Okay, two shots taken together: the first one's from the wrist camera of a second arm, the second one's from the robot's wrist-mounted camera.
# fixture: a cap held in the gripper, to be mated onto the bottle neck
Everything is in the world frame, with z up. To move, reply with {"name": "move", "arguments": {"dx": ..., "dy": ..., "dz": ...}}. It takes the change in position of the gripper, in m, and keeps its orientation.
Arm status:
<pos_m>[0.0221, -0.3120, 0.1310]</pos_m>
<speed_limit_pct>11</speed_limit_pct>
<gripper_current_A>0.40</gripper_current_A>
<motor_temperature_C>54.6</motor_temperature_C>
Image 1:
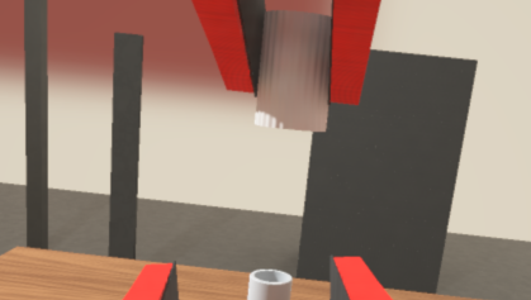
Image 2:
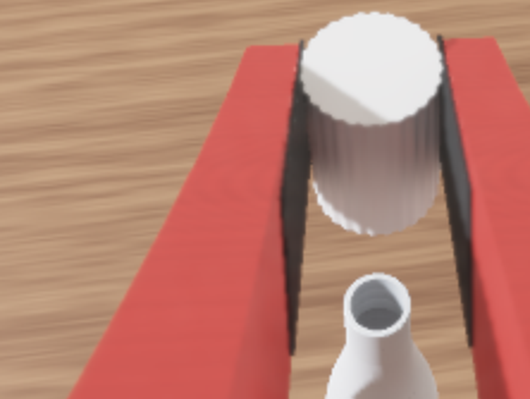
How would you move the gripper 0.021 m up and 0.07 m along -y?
{"name": "move", "arguments": {"dx": 0.0000, "dy": -0.0700, "dz": 0.0210}}
